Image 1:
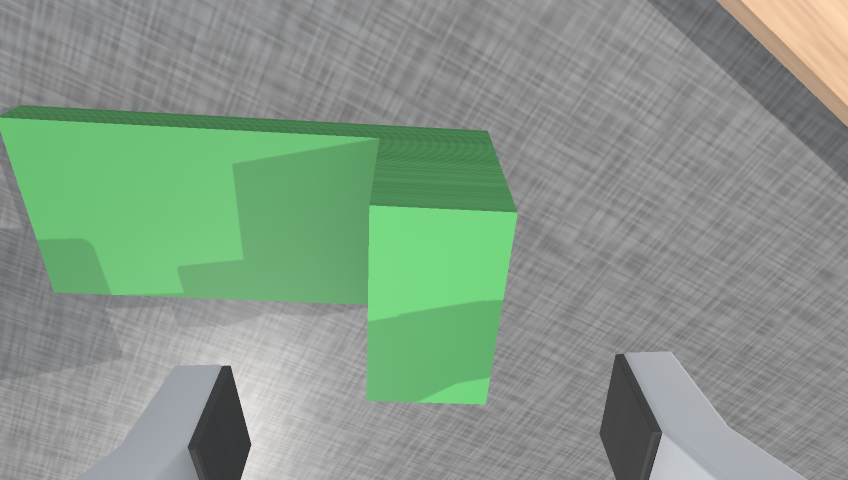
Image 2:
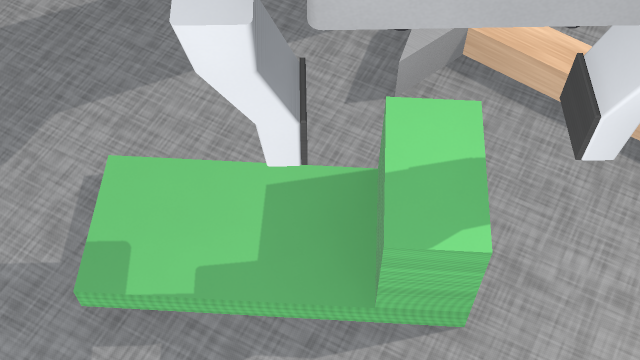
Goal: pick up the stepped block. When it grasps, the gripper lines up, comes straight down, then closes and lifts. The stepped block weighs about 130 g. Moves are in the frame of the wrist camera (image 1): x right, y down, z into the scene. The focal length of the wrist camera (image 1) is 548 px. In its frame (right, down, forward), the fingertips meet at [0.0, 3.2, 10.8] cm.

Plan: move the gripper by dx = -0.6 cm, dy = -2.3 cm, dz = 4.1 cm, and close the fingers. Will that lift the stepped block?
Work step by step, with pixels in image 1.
Open fingertips: [268, 274] and [532, 267]
Their height above the table: 2.7 cm
Way in: clear.
The fingers overlap it by 2.5 cm from their tips.
Width at the pads: 3.2 cm
Once gripped, the pads press on it head-on.
Weight: about 130 g
Center of mass: [335, 237], 2.8 cm horizontally from the middle of where it's gripped
The pads can hold that.
Answer: Yes
